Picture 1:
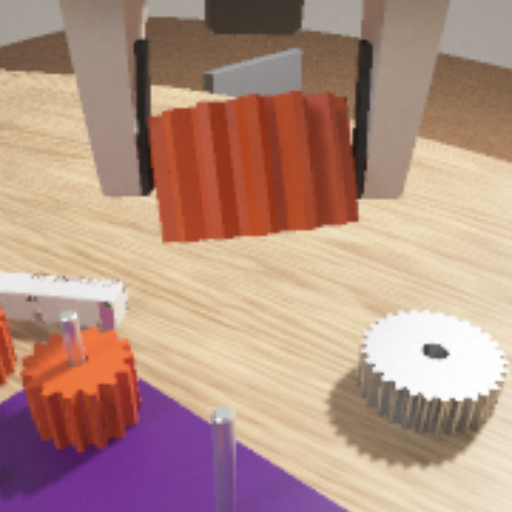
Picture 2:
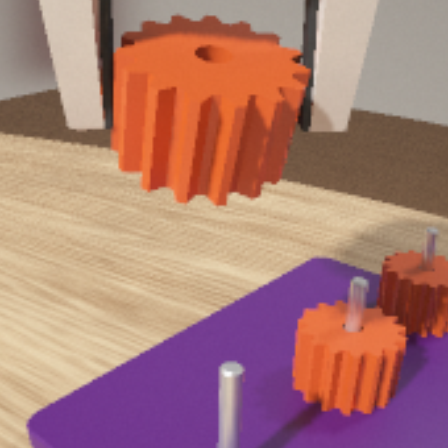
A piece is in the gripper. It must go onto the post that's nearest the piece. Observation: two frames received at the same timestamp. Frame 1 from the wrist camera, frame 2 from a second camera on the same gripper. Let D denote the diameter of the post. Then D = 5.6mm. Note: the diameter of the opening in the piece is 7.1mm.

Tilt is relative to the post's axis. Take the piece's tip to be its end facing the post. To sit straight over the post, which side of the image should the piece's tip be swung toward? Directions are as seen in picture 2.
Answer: Right
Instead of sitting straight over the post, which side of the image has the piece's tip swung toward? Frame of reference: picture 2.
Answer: Left
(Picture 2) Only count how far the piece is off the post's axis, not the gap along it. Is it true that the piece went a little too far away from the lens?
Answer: Yes
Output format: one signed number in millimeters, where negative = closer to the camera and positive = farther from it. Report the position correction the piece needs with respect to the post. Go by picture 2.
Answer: -5.4
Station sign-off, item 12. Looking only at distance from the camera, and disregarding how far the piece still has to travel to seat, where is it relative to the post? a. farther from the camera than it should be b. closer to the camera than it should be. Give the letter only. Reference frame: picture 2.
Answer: a
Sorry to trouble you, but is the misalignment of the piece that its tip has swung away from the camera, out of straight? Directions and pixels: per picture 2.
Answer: Yes
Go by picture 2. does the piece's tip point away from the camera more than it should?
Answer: yes
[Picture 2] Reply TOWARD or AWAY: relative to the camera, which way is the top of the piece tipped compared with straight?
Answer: TOWARD
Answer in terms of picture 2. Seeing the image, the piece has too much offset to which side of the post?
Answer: The left
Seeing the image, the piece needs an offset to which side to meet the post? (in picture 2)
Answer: The right
